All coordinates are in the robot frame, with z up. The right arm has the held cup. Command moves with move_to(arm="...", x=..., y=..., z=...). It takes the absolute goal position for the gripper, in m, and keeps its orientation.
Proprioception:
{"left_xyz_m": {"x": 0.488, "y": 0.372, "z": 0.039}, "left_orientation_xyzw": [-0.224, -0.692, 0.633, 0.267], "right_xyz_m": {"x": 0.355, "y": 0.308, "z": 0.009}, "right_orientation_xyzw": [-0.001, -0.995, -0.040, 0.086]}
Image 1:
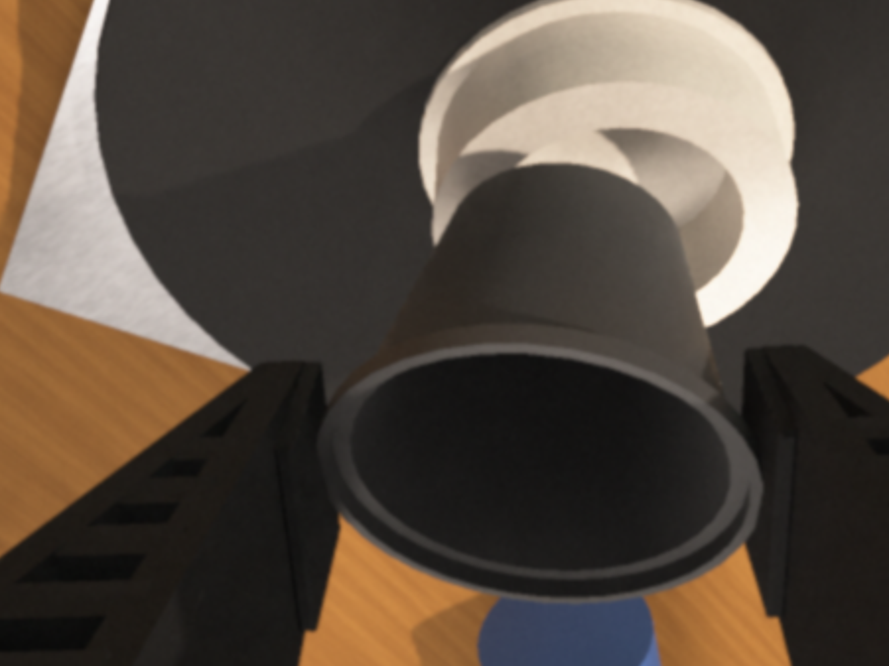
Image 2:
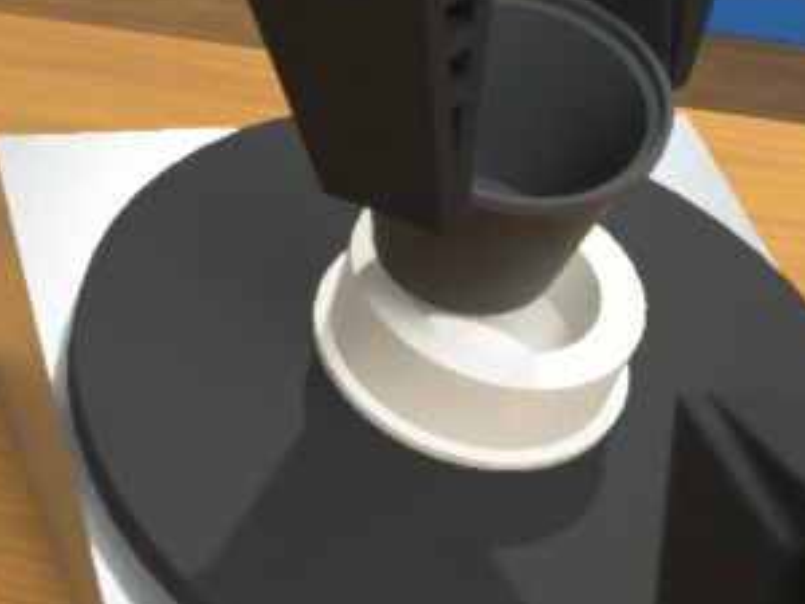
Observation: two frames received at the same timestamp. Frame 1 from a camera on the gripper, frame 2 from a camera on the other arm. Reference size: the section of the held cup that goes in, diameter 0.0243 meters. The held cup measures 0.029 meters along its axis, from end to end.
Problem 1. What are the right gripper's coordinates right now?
{"x": 0.355, "y": 0.308, "z": 0.009}
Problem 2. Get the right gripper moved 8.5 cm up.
move_to(arm="right", x=0.355, y=0.308, z=0.094)
